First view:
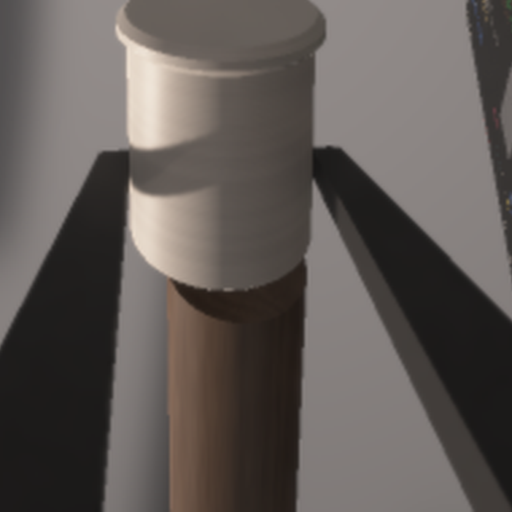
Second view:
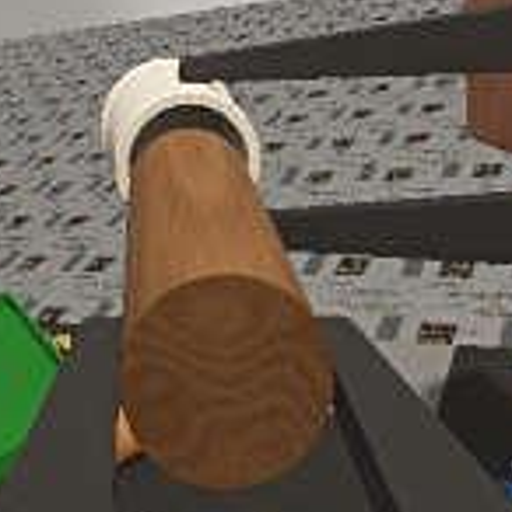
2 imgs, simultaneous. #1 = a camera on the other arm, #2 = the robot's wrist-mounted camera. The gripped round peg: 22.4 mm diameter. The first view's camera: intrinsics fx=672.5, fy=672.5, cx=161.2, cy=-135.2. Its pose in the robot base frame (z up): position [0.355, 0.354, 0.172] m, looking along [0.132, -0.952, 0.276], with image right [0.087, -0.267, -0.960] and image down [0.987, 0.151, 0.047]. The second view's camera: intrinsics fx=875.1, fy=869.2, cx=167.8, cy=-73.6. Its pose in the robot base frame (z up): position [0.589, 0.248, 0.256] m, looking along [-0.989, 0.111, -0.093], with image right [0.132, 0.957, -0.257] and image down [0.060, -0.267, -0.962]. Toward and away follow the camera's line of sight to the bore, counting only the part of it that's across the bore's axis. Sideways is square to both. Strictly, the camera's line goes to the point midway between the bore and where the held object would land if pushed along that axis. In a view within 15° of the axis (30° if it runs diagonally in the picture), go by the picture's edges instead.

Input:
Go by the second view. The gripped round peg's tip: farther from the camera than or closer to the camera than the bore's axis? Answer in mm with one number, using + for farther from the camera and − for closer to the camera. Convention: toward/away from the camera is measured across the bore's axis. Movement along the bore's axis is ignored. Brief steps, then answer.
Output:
The second view: leading end at (189,189), bore at (188,164)
The first view: leading end at (236,261), bore at (220,223)
Let g be the gap along the axis, d the offset away from the second view's camera, and s the offset to the right in the second view
s ≈ -2.0 mm
In the second view it looks 4.0 mm out along the axis: 0.28 g + 0.96 d + 0.02 s = 4.0
In the first view it looks 5.3 mm out along the axis: 0.8 g + 0.22 d + 0.56 s = 5.3
Solving: g = 7.5 mm, d = 2.0 mm
Answer: 2.0
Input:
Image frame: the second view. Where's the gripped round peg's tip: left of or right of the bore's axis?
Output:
Left
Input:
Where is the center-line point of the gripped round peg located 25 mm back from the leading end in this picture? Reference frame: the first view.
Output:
(234,383)
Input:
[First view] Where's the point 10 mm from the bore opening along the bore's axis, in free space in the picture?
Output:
(220,279)
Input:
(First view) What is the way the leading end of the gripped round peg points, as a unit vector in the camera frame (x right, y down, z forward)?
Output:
[-0.01, -0.97, -0.23]
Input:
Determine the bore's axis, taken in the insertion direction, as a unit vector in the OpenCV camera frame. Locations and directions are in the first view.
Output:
[-0.01, -0.99, -0.15]
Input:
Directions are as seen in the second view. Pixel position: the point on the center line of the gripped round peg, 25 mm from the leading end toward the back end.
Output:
(198,236)
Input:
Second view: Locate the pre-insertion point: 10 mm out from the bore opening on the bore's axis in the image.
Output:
(196,178)
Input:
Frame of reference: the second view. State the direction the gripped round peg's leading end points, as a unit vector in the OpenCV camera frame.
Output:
[-0.03, 0.01, 1.00]
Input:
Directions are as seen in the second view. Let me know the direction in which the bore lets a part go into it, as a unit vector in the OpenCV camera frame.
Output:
[-0.11, 0.01, 0.99]
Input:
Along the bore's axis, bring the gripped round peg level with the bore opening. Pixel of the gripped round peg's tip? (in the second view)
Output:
(184,178)
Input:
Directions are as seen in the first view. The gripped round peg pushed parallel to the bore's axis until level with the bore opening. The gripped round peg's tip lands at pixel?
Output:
(236,219)
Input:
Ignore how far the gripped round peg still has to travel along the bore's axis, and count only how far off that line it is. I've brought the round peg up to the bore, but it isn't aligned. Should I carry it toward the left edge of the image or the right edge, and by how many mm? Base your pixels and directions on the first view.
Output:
The left edge, 2.6 mm
